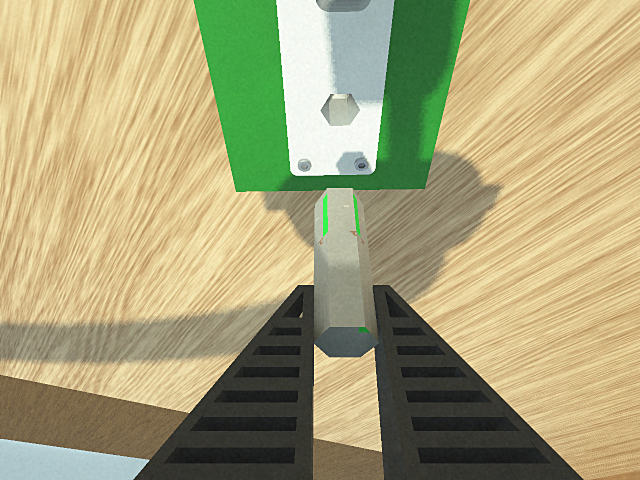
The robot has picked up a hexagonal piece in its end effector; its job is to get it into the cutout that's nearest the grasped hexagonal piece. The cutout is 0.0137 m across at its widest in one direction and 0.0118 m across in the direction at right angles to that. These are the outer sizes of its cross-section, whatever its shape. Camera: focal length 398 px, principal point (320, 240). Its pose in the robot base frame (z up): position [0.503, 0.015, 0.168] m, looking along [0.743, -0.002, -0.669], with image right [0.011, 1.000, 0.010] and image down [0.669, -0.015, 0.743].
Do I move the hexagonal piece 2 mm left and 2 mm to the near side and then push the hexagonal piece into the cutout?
No. That move goes the wrong way. Tilt the hexagonal piece's tail end 3° to the far side, pivoting on its tip. Move the hexagonal piece 2 mm right and 2 mm to the near side. Then guide it straight in.
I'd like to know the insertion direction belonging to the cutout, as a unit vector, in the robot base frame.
[0.00, 0.00, -1.00]
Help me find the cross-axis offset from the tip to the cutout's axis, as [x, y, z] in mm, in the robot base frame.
[-2.3, 2.2, 0.0]
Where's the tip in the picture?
(339, 204)
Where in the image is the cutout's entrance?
(340, 110)
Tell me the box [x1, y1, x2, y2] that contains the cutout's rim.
[321, 93, 359, 125]
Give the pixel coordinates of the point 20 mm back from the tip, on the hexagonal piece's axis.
(341, 260)
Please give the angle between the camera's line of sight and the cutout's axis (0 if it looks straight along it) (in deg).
30°
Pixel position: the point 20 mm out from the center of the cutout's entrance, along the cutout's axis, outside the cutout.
(343, 144)
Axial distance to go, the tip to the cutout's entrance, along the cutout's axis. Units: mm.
44 mm
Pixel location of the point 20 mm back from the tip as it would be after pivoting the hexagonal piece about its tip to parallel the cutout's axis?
(342, 263)
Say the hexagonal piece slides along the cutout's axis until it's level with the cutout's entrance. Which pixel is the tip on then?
(333, 116)
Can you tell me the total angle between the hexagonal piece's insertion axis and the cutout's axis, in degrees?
3°
